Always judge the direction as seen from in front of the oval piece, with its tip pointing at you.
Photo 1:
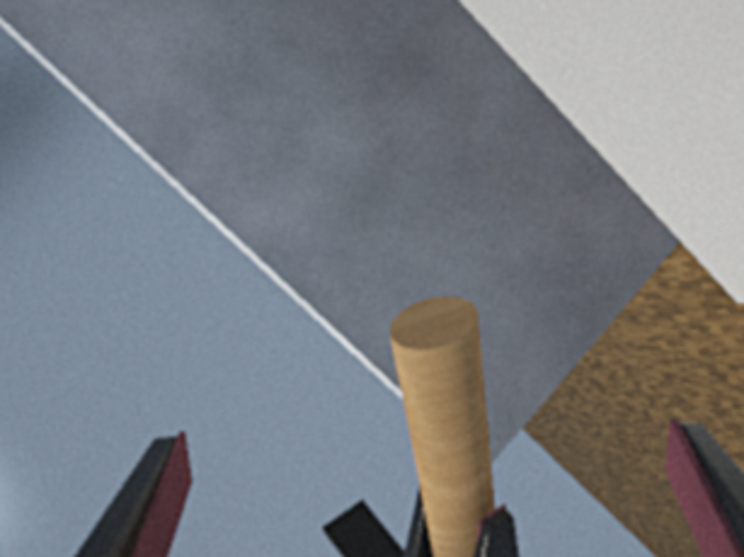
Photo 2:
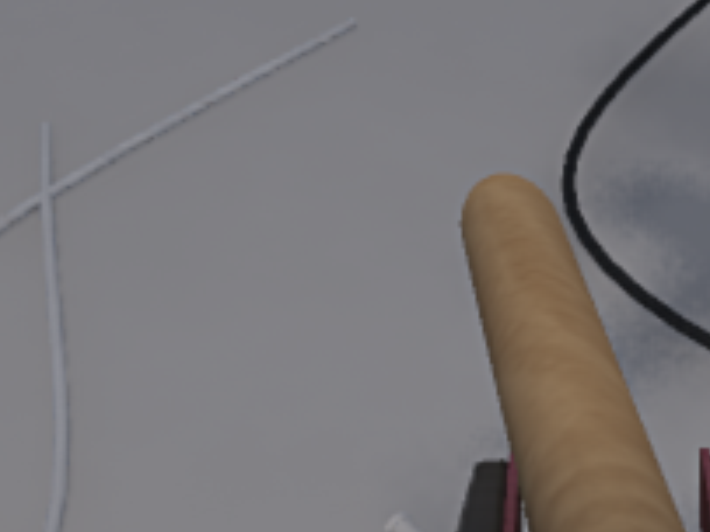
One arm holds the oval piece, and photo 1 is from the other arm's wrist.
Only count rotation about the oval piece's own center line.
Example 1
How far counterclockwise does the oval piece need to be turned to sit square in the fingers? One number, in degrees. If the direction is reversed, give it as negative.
+18

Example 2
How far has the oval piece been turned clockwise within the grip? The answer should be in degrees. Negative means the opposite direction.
+18
